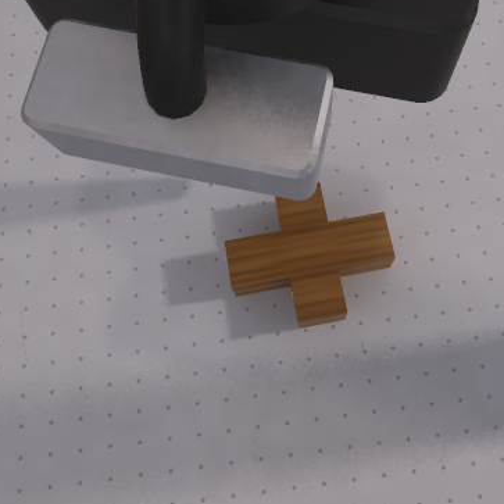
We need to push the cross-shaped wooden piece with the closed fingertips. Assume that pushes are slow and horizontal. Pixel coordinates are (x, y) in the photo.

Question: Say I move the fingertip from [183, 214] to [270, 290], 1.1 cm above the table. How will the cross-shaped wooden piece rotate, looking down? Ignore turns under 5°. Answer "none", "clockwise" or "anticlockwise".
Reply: anticlockwise
